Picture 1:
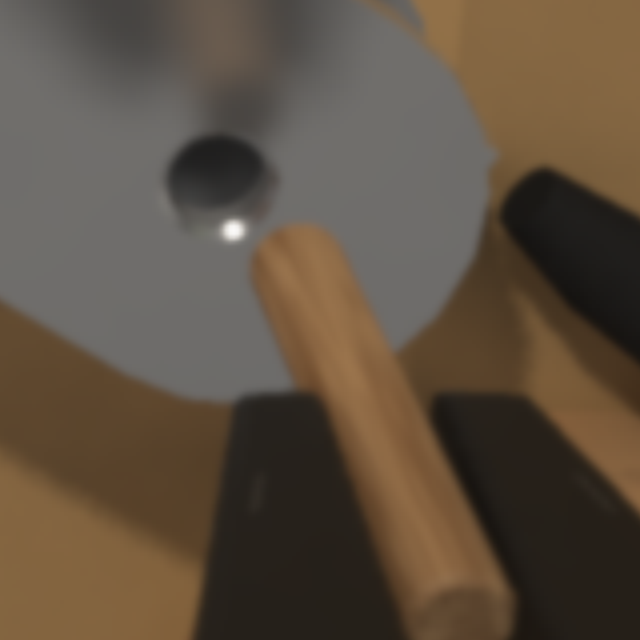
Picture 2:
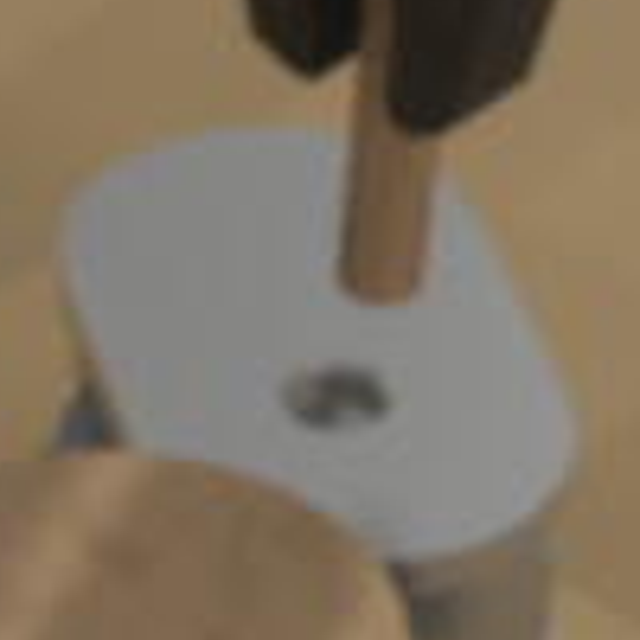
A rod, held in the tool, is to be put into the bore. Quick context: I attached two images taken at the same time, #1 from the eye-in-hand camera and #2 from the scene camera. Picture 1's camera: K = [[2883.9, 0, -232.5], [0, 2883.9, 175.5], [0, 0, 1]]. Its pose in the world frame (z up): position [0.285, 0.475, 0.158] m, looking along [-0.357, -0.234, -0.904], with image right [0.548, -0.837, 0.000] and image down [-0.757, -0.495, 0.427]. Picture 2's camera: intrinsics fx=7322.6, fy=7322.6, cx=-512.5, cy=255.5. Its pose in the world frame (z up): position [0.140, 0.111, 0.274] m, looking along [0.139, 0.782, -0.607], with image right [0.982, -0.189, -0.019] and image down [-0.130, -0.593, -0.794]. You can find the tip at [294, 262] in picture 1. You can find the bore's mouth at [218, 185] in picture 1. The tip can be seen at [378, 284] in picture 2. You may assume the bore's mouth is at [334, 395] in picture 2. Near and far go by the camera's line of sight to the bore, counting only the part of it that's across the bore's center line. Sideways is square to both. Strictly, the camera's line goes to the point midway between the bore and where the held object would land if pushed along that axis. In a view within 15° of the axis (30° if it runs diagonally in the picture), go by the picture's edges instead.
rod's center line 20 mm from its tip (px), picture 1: [389, 468]
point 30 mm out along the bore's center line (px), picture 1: [314, 475]
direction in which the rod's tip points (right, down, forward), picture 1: [-0.05, -0.43, 0.90]
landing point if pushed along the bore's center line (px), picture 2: [369, 415]
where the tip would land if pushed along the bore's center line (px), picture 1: [266, 184]
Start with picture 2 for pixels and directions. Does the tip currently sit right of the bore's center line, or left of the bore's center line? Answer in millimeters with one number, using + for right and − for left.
2
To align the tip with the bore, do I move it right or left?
left
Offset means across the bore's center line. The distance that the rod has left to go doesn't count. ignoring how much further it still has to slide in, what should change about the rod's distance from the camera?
make it farther
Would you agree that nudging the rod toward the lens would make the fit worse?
Yes
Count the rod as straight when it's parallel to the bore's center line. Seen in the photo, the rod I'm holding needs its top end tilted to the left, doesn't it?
Yes
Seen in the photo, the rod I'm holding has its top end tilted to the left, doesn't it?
No
